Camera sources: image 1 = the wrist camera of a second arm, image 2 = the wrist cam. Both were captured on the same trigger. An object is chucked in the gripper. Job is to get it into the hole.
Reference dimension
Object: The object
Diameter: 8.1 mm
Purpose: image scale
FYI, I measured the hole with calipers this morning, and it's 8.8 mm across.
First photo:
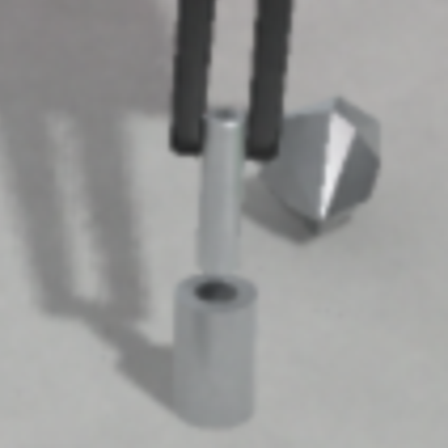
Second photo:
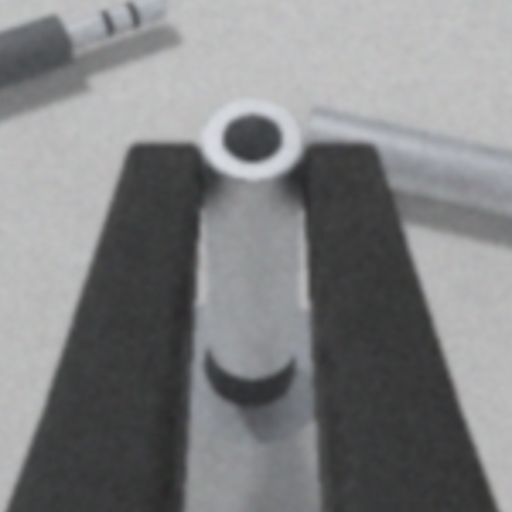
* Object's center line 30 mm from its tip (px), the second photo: [252, 146]
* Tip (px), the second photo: [252, 338]
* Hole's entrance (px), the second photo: [250, 365]
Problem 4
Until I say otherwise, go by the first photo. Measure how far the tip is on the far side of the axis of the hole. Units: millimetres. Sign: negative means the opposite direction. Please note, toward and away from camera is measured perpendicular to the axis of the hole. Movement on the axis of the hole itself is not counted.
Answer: 0.3
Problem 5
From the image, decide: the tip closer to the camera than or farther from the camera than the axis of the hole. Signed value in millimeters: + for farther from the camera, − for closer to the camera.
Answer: 0.3
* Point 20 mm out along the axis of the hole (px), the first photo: [217, 197]
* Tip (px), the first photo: [216, 265]
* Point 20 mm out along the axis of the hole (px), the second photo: [259, 250]
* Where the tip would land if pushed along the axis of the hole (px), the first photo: [216, 291]
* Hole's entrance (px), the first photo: [216, 292]
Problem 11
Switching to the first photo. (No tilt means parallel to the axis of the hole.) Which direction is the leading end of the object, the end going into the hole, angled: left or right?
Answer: left
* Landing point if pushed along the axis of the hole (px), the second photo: [250, 368]
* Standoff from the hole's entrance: 5.6 mm
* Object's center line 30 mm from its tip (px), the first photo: [225, 120]
